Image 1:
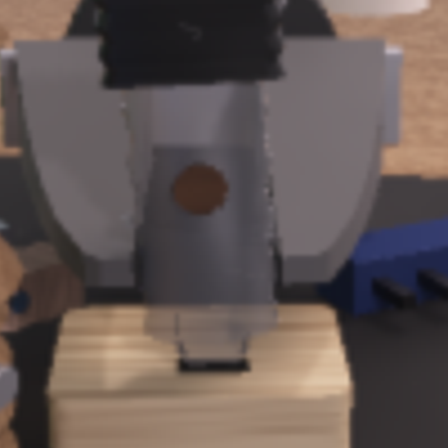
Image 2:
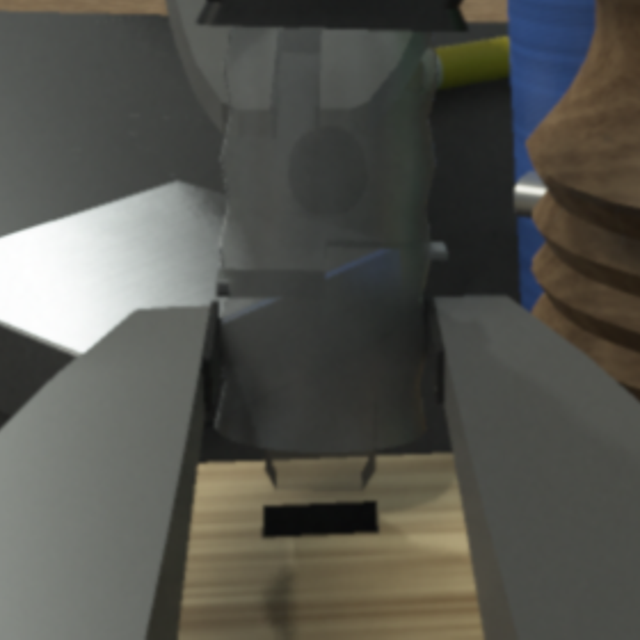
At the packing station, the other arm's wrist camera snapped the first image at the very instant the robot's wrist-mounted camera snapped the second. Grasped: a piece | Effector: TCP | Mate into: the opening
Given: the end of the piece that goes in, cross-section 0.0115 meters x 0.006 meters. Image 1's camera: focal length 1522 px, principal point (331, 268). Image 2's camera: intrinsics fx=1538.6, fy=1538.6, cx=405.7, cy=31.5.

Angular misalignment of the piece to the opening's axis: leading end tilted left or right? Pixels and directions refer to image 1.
right
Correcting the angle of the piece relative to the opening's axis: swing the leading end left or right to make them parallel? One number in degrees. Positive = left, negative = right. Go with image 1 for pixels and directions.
3
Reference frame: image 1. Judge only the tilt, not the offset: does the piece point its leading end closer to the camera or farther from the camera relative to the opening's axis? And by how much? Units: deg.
6° farther
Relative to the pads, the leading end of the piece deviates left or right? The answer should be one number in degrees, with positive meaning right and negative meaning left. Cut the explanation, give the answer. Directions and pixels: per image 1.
3
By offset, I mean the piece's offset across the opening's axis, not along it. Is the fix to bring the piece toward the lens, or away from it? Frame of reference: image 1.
Away from the lens, 2.7 mm.
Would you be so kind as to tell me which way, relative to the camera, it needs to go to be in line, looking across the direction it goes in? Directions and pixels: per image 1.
Away from the camera
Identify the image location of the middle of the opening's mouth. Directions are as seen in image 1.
(213, 365)
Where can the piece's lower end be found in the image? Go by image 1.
(213, 356)
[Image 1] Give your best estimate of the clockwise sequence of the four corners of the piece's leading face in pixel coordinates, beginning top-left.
(186, 351), (240, 347), (241, 361), (186, 365)
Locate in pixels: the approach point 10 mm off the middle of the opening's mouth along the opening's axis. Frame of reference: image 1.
(212, 309)
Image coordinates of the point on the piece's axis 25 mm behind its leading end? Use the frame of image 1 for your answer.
(203, 217)
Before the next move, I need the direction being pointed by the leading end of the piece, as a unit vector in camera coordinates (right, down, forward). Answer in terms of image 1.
[0.03, 0.90, 0.44]
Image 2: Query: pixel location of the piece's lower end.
(319, 481)
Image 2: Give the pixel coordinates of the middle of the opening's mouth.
(320, 519)
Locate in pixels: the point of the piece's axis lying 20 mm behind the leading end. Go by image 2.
(324, 297)
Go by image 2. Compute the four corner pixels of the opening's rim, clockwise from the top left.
(263, 505), (376, 500), (379, 533), (261, 538)
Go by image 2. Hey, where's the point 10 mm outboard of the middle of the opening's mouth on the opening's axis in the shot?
(318, 431)
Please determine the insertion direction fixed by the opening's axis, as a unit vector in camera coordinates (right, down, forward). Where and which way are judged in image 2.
[0.01, 0.98, 0.22]
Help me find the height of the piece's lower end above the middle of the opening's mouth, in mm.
2.8
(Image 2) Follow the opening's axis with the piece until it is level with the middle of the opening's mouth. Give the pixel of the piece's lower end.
(319, 505)
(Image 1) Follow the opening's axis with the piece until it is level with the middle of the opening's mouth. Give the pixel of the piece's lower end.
(213, 372)
